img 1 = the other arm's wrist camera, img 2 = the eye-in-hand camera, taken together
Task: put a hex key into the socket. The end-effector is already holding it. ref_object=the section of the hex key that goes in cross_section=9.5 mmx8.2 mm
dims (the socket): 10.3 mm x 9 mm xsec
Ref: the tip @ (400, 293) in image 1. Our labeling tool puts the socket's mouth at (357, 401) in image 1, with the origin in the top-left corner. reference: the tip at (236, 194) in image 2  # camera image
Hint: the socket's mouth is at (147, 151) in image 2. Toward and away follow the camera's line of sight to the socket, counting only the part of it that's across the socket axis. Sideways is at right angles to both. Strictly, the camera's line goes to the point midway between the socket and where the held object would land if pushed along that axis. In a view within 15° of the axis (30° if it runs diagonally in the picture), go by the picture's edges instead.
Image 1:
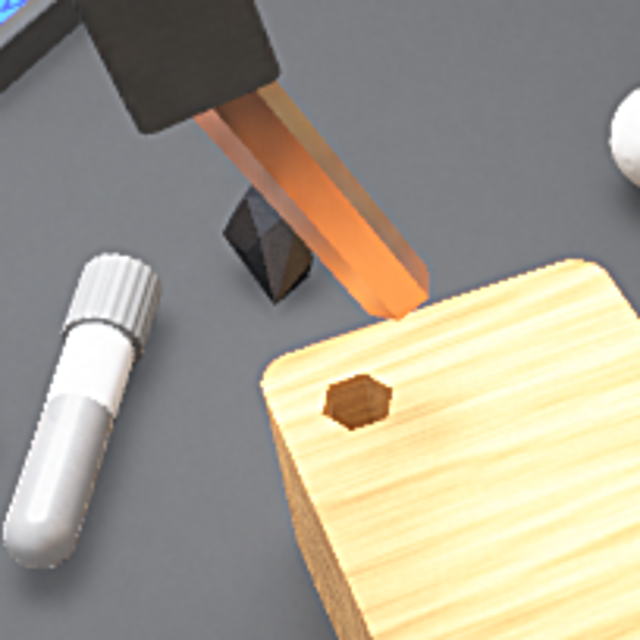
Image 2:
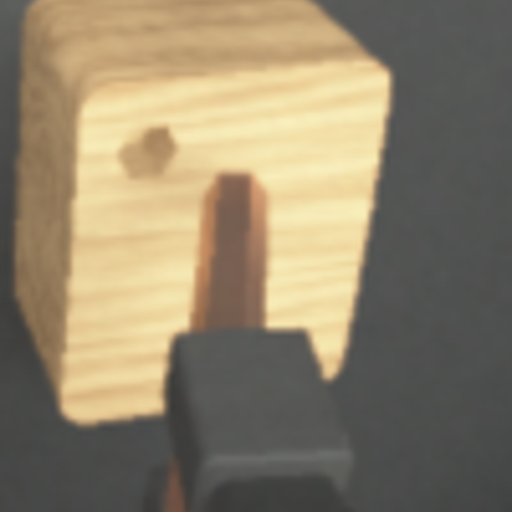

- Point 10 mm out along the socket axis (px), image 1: (350, 352)
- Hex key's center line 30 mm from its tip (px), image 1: (285, 158)
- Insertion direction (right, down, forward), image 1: [0.04, 0.65, 0.76]
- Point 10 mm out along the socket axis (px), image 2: (168, 183)
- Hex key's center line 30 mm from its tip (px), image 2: (228, 312)
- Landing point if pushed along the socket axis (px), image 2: (197, 140)
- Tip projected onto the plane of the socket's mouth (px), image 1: (409, 376)
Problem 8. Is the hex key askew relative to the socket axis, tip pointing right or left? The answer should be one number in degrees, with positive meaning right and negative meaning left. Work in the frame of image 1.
22.2
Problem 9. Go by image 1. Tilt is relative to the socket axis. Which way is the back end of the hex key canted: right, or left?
It's canted left.
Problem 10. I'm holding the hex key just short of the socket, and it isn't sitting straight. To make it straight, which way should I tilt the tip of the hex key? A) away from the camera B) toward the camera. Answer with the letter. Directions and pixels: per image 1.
B
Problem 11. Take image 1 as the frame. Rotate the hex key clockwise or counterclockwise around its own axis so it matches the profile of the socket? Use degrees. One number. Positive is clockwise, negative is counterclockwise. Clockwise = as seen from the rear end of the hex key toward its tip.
7.9
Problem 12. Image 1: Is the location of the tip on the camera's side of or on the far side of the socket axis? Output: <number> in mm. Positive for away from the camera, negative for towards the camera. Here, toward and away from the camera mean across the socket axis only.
3.1
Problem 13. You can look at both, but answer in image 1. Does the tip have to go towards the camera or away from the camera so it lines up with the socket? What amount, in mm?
Towards, 3.1 mm
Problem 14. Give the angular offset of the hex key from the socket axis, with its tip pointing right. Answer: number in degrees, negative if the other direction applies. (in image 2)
18.6
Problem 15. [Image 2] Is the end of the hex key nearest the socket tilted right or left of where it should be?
right
